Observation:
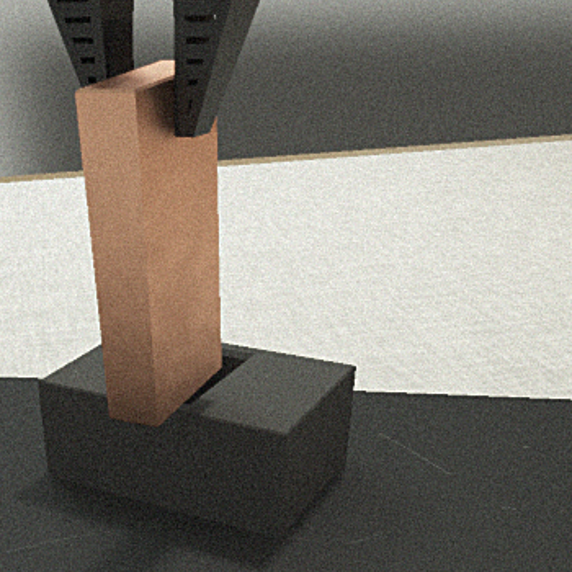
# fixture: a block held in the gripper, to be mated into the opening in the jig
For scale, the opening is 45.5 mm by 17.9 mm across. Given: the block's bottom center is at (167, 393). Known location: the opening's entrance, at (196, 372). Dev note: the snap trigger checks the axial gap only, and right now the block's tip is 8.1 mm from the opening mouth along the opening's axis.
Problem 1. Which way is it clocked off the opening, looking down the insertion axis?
Counterclockwise
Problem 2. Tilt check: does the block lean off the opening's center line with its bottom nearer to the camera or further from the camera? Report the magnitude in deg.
2° further
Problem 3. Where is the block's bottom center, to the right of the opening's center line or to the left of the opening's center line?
left
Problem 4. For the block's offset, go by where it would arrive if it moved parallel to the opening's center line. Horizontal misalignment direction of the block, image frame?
left
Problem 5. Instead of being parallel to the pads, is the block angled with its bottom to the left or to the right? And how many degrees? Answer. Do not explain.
1° right
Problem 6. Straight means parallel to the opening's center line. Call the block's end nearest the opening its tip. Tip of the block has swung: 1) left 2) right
2
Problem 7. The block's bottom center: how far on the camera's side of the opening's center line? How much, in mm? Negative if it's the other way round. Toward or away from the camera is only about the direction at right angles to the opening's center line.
35.9
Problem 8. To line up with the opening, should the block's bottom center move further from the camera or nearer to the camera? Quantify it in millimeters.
35.9 mm further
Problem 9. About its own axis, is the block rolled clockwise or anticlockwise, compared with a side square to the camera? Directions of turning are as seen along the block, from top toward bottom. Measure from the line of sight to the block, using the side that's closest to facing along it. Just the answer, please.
clockwise
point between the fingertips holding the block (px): (154, 132)
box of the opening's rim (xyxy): [141, 347, 247, 401]
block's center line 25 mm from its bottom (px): (163, 315)
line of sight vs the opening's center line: 68°
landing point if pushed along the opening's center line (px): (168, 416)
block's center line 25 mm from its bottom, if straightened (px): (166, 314)
